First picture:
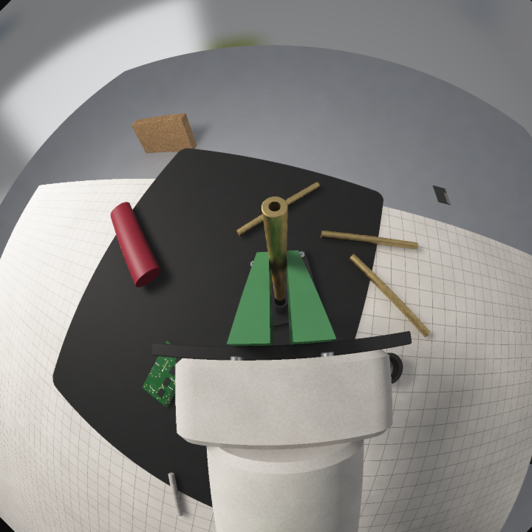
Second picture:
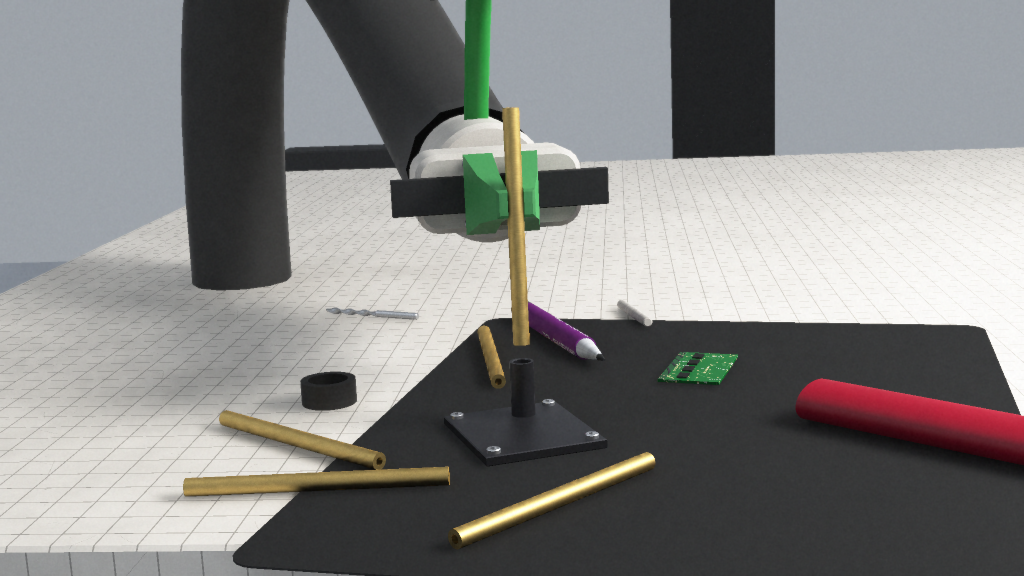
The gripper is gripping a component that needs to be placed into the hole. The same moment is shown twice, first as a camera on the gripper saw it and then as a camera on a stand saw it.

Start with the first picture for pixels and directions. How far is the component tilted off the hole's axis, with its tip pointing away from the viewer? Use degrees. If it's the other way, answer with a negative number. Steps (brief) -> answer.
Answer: If it were straight, the component would be seen about 16° from end-on
It's seen about 13° from end-on
Its top leans 16 - 13 = 3° toward the viewer, so its tip points away from the viewer
Answer: +3
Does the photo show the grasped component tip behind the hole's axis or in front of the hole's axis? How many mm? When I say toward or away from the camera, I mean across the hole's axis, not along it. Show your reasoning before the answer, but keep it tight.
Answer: The first picture: tip at (279,295), hole at (280,300)
The second picture: tip at (521,344), hole at (521,361)
Let g be the gap along the axis, d the offset away from the first picture's camera, and s the offset to the right in the first picture
s ≈ -0.1 mm
In the first picture it looks 4.0 mm out along the axis: 0.26 g + 0.97 d = 4.0
In the second picture it looks 8.6 mm out along the axis: 0.97 g - 0.26 d - 0.04 s = 8.6
Solving: g = 9.3 mm, d = 1.6 mm
Answer: behind, 1.6 mm
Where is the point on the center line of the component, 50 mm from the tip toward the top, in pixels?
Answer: (278,275)
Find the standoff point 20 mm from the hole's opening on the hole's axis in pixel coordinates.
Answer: (280,293)
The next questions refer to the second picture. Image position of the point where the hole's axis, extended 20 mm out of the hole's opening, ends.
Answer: (519,322)
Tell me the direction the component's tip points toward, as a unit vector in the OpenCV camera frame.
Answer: [0.05, 0.99, 0.16]
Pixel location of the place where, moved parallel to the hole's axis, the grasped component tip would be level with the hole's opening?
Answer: (522,361)
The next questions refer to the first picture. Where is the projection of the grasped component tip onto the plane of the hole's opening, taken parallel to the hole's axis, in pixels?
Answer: (280,298)
